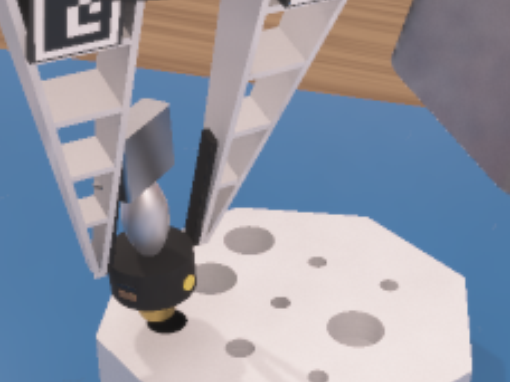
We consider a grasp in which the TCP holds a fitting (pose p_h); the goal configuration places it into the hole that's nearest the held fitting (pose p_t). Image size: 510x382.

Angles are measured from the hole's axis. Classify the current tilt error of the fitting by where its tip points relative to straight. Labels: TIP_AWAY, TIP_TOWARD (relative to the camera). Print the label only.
TIP_AWAY

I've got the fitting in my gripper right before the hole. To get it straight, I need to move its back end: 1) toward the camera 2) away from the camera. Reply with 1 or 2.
2

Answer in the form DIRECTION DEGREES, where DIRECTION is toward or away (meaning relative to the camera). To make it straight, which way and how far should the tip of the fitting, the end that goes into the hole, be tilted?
toward 2

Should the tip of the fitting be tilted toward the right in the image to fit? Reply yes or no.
no

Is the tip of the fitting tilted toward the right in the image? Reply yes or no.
yes

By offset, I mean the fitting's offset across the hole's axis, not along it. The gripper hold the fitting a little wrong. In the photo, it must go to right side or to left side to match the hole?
Right side

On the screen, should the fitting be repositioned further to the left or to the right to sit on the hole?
It should be repositioned further to the right.
